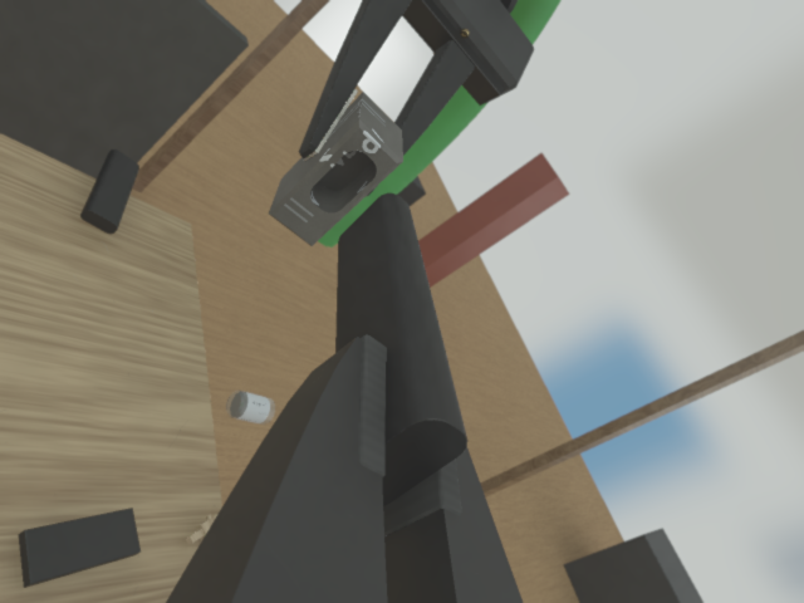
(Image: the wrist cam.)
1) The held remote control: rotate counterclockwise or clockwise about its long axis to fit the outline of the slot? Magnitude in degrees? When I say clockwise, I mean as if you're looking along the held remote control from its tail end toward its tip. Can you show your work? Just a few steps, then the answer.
Across its tip, its midline runs from [346, 254] to [403, 199]
Matched to the slot, that would run from [346, 254] to [403, 199]
So it's rolled about 0°
Answer: 0°
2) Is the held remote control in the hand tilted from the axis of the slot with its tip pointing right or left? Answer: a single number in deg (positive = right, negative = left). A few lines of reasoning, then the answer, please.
Tip at [373, 227]
50 mm back along its center line: [381, 305]
If it were straight, that would be at [369, 316]
The difference has a component of 10.5 px right
At about 3.4 px/mm, that's 10.5 / 3.4 = 3.1 mm
Its tail end leans asin(3.1 / 50) = 4° that way, so its tip points left
Answer: -4
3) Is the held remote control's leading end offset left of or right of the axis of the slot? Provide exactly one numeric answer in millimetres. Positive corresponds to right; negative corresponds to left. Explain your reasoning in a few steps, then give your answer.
Tip at [373, 227], slot at [343, 183]
Gap along the axis ≈ 31.5 mm
Pushed straight in, it lands at [375, 188]
Its miss has a component of 33.2 px right
Scale that way ≈ 2.4 px/mm
Offset = 33.2 / 2.4 = 13.8 mm
Answer: 13.8
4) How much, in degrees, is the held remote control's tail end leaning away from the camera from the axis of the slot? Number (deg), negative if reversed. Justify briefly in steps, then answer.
If it were straight, the held remote control would be seen about 32° from end-on
It's seen about 27° from end-on
Its tail end leans 32 - 27 = 5° towards the camera, so its tip points away from the camera
Answer: -5
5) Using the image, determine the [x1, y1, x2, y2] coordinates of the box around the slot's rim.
[310, 150, 376, 212]
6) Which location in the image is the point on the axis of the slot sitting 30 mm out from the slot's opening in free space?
[337, 220]
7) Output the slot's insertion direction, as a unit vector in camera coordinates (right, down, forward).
[-0.02, -0.64, 0.77]
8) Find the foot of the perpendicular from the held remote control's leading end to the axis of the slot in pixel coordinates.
[336, 222]
